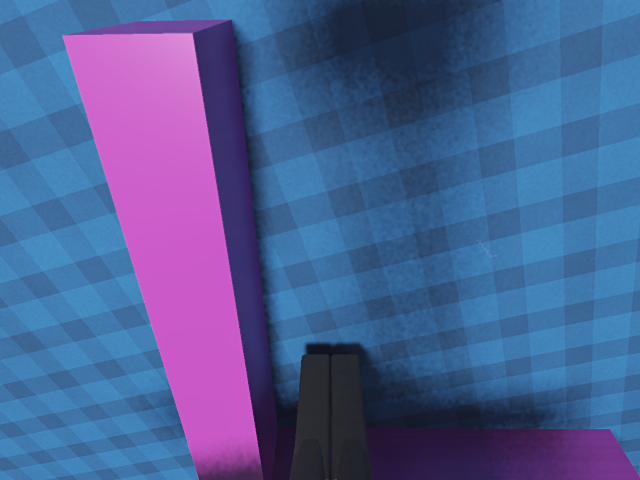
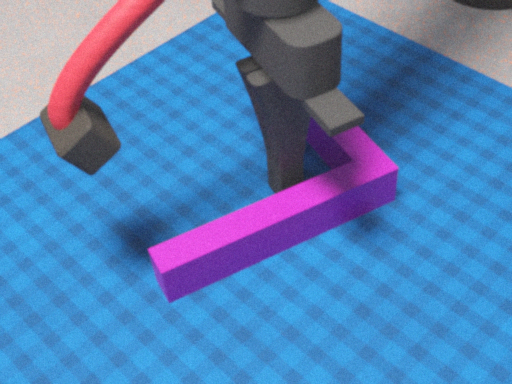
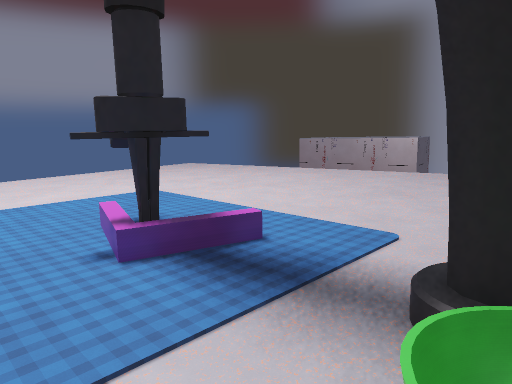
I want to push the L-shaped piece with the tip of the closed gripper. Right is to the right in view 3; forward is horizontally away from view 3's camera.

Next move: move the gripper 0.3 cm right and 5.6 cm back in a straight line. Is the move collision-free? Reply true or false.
false
